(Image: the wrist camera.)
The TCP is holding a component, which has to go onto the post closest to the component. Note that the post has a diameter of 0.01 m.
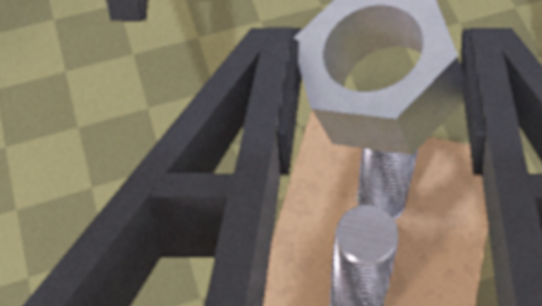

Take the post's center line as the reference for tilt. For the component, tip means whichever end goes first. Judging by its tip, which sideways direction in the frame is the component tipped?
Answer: Right
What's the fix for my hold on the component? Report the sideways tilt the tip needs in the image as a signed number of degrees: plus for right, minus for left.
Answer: -17°
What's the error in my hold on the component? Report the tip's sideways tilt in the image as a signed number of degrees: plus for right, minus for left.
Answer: 17°
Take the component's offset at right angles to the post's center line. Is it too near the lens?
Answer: Yes
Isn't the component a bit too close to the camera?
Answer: Yes
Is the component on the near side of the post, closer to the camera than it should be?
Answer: Yes
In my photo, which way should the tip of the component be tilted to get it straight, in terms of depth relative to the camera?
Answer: Toward the camera
